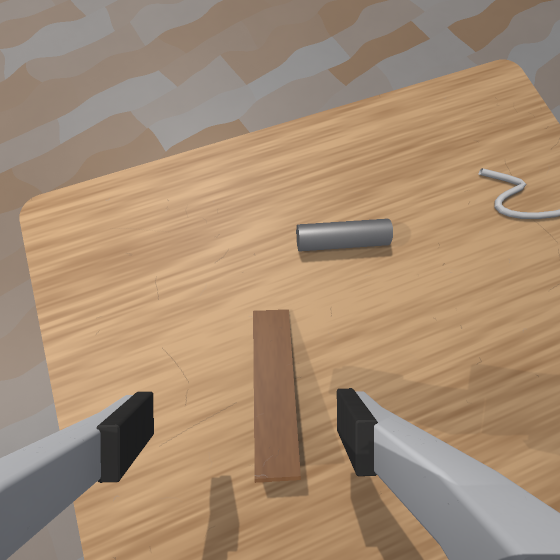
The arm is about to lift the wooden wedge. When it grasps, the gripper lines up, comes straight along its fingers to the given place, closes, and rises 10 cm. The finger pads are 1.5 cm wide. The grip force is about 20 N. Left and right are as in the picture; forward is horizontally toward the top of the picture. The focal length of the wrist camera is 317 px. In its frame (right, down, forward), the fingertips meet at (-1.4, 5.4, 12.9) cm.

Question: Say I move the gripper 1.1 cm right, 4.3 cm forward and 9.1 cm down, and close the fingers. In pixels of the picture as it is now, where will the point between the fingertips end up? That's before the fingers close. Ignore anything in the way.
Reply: (272, 328)

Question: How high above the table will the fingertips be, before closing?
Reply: 0.9 cm

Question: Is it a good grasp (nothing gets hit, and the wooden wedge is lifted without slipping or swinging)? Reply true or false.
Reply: true

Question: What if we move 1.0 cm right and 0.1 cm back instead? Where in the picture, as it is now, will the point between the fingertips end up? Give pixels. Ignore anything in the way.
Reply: (271, 413)

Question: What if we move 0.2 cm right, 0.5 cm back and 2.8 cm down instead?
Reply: (253, 414)

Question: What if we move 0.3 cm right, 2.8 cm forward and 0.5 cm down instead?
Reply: (255, 342)

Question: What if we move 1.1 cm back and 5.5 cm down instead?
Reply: (252, 417)
